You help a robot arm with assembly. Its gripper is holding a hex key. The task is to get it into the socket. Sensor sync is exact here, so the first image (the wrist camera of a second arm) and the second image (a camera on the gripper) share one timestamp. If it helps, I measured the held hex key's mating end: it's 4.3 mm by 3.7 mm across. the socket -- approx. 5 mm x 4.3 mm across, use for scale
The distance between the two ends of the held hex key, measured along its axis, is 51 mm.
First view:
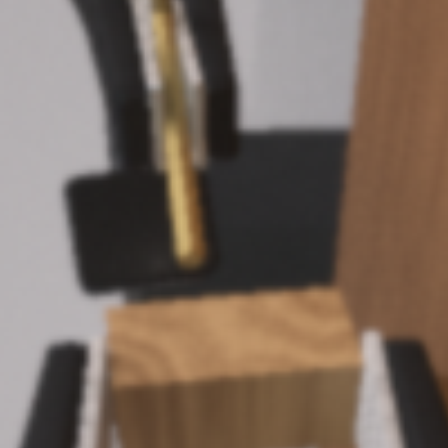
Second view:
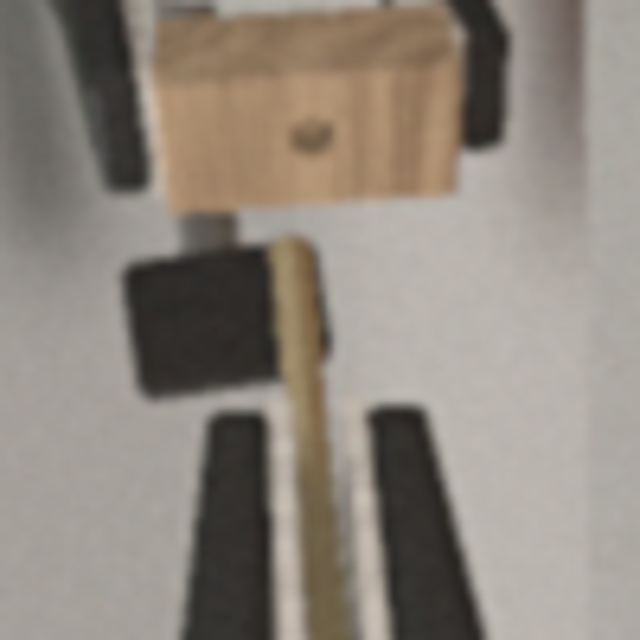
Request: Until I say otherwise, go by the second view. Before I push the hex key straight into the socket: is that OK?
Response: Not yet. Tilt the hex key's tail end 20° nearer to the camera, pivoting on its tip. Shift the hex key 3 mm to the right and 4 mm nearer to the camera. Then guide it straight in.
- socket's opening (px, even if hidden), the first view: [223, 341]
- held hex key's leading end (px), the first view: [191, 260]
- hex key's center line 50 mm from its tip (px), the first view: [161, 9]
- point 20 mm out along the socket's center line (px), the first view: [205, 256]
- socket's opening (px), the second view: [311, 137]
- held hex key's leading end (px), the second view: [291, 244]
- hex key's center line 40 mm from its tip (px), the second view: [326, 619]
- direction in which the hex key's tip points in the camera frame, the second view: [-0.08, -0.88, 0.47]
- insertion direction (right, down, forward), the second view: [-0.06, -0.67, 0.74]
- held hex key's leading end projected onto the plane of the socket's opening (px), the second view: [286, 178]
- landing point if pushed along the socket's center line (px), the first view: [203, 317]
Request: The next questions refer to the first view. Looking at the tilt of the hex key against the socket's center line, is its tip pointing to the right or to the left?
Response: left
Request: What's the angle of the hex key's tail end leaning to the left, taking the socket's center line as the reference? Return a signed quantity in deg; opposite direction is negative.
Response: -4
